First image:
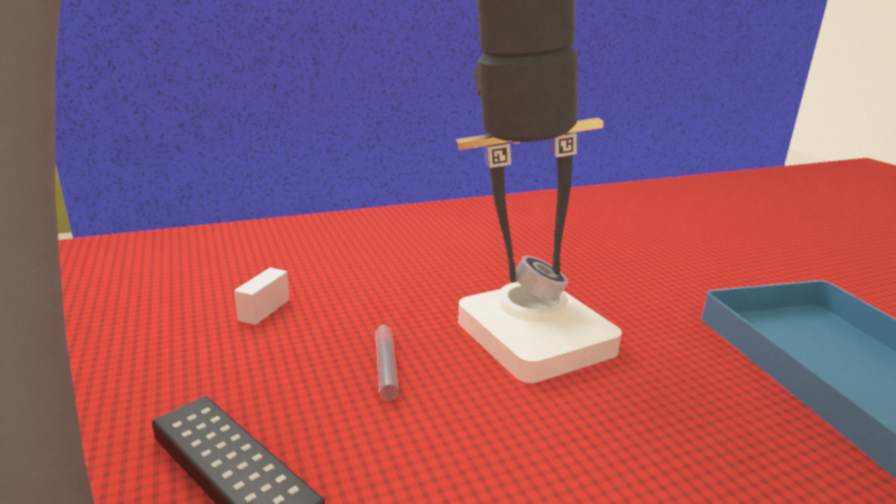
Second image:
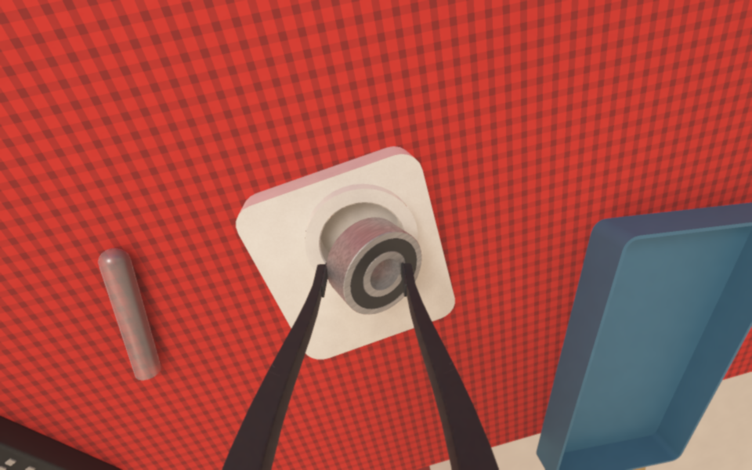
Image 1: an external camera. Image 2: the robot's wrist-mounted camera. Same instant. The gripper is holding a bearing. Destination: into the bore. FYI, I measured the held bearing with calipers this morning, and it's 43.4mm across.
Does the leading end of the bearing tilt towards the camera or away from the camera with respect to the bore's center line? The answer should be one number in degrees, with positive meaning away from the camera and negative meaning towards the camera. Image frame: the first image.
-6
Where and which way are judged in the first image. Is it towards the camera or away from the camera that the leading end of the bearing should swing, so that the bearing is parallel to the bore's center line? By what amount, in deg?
Away, 6°
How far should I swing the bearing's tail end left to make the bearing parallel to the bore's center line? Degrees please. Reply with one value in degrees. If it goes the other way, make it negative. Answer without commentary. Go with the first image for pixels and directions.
23
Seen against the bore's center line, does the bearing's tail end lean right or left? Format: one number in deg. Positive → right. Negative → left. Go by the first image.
23
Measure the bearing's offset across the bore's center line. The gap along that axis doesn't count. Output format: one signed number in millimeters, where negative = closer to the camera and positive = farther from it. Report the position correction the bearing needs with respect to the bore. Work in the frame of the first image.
2.2
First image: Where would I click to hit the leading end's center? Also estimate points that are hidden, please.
(535, 286)
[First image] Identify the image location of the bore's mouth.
(533, 296)
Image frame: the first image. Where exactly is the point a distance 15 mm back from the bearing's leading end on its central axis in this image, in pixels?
(544, 271)
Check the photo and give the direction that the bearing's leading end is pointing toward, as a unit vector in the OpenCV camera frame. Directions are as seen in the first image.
[-0.44, 0.84, 0.33]
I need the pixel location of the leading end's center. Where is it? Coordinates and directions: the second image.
(366, 258)
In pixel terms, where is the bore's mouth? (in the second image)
(362, 243)
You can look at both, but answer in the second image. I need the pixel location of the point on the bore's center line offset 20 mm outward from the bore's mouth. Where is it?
(368, 262)
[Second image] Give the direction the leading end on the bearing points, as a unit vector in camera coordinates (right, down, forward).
[-0.54, -0.40, 0.74]
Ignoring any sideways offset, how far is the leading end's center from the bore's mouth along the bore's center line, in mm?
11.4 mm
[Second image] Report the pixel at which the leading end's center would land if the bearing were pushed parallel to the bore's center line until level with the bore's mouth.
(363, 247)
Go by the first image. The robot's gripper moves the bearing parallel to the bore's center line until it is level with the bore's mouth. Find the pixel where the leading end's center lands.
(534, 297)
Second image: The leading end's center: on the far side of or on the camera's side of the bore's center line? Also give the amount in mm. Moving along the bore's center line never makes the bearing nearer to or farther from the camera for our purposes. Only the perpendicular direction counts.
Far side, 2.4 mm
